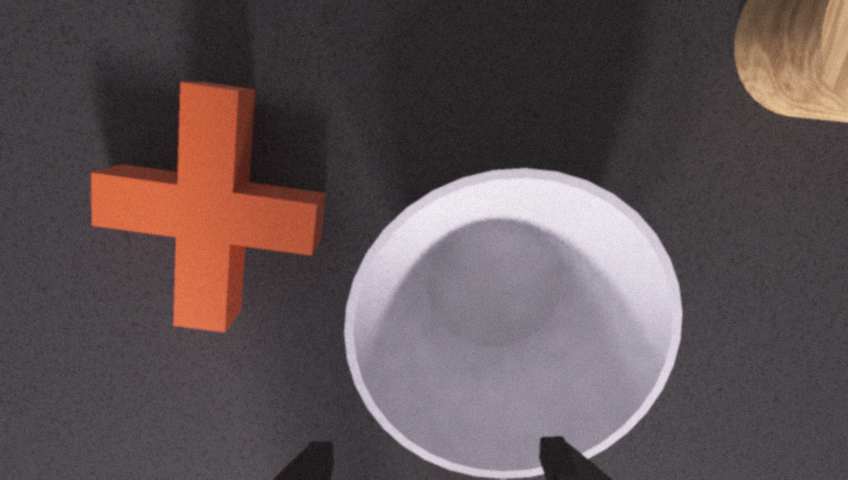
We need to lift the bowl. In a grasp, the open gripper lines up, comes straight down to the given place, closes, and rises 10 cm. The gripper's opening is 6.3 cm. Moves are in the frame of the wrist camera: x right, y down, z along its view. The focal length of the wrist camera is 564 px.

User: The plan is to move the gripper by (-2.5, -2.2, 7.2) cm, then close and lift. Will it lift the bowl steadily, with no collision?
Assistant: No.

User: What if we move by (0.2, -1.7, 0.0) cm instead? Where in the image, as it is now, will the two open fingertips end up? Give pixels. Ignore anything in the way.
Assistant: (341, 398) and (547, 393)

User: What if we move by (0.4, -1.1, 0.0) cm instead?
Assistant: (346, 416) and (551, 412)

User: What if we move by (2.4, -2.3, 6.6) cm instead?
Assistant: (414, 338) and (563, 335)

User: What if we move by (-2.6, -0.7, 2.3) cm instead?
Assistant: (268, 408) and (449, 404)

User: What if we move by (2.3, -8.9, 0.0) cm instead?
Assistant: (407, 162) and (612, 158)

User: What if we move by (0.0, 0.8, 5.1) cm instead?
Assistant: (353, 424) and (511, 421)
